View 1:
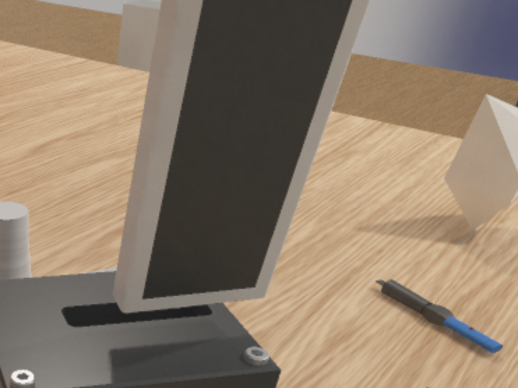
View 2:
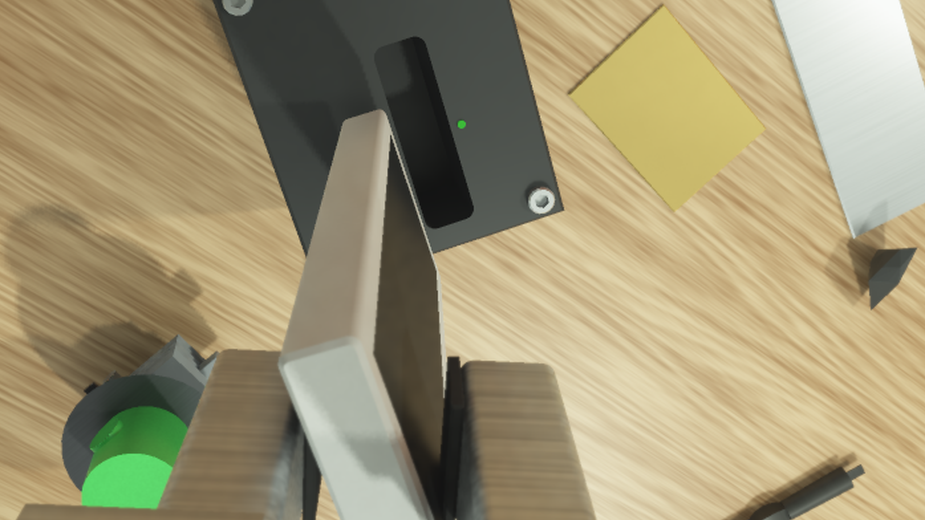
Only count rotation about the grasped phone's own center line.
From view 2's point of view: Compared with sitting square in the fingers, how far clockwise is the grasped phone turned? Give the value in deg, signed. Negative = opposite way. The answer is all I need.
-21
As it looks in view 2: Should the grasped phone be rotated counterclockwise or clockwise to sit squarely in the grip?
clockwise
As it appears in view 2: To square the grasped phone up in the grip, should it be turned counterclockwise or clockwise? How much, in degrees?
21 degrees clockwise
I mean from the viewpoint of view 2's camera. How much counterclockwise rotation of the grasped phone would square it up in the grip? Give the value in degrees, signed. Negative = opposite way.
-21
